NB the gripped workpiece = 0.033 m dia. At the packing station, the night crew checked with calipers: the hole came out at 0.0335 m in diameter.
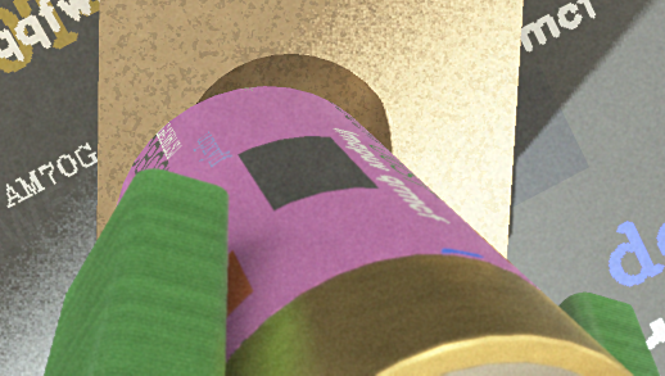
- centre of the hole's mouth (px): x=290, y=163
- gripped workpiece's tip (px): x=258, y=220
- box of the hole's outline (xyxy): [178, 54, 400, 269]
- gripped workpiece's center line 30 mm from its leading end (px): x=330, y=342
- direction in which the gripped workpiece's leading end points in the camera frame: [-0.34, -0.24, 0.91]
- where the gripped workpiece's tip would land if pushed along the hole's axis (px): x=265, y=156
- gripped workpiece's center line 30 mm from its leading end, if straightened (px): x=246, y=316
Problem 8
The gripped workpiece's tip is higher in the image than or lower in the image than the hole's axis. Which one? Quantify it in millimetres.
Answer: higher, 1.1 mm
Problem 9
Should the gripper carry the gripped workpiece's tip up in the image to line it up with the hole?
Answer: no
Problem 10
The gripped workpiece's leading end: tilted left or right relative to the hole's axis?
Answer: left
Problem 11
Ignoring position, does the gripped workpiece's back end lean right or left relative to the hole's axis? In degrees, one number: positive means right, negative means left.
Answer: +14
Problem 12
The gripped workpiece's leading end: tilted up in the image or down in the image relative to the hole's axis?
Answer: up
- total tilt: 16 degrees
